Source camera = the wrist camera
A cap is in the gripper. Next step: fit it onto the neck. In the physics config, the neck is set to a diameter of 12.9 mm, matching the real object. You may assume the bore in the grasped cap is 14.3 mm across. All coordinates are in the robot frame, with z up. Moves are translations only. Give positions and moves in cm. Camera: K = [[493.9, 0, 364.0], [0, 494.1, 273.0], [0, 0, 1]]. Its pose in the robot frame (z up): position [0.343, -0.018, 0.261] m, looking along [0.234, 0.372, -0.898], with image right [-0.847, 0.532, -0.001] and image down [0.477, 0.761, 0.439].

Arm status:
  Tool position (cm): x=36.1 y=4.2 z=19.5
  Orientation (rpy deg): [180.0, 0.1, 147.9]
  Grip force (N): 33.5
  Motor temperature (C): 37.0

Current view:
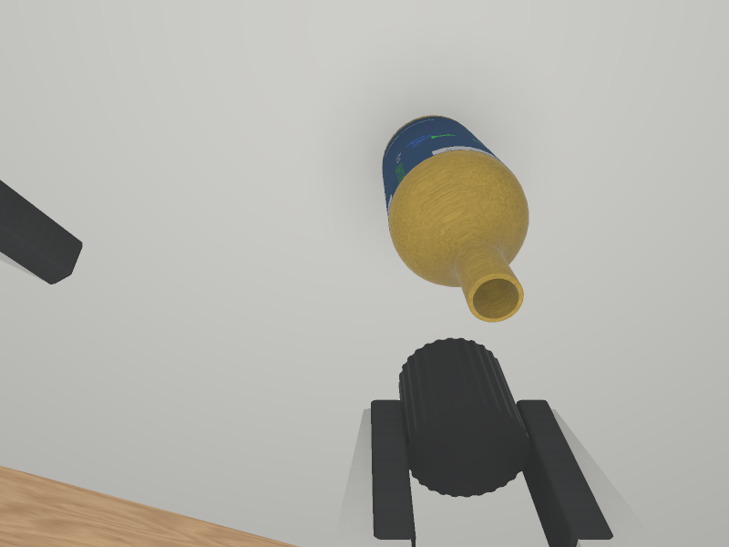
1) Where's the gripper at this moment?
x=36.1 y=4.2 z=19.5

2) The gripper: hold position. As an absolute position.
x=36.1 y=4.2 z=19.5
